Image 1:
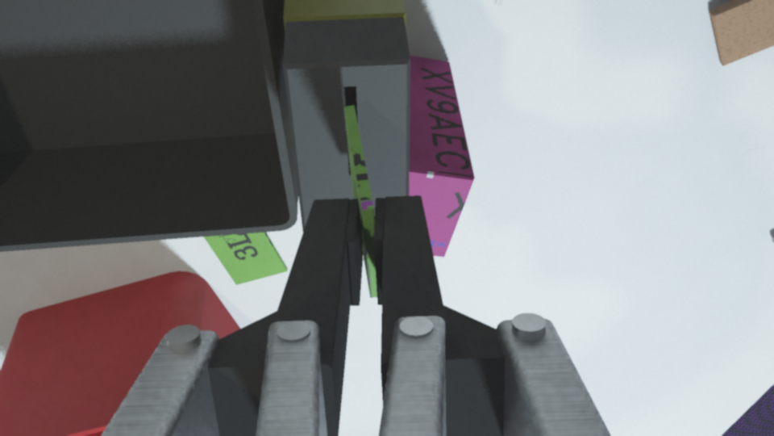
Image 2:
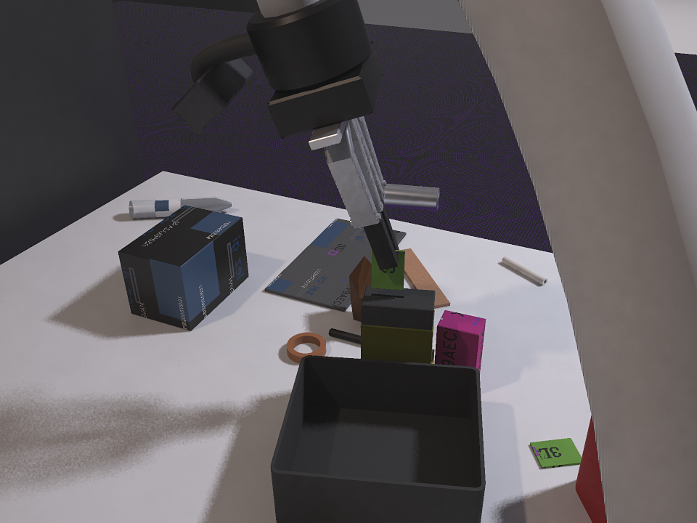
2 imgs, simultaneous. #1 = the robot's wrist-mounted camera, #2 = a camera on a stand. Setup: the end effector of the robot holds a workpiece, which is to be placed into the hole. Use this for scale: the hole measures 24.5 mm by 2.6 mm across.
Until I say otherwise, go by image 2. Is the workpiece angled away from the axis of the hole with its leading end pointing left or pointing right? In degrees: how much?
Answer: 0°
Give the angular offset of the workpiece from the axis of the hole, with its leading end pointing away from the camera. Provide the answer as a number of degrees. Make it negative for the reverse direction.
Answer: -5
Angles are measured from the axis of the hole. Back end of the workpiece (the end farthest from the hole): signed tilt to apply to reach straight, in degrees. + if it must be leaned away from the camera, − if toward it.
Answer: -5°
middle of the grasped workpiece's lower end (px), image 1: [353, 151]
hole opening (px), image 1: [352, 132]
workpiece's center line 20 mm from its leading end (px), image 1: [364, 213]
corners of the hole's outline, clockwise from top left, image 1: [343, 86], [356, 86], [360, 174], [349, 175]
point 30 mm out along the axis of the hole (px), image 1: [356, 225]
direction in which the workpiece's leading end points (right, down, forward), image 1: [-0.14, -0.67, 0.73]
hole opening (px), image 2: [387, 295]
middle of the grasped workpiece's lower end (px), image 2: [387, 288]
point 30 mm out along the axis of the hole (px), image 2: [388, 261]
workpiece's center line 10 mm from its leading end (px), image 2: [387, 276]
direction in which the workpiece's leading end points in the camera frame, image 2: [0.00, 0.89, 0.45]
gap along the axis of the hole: 6.6 mm
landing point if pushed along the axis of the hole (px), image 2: [387, 295]
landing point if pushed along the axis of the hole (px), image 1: [352, 132]
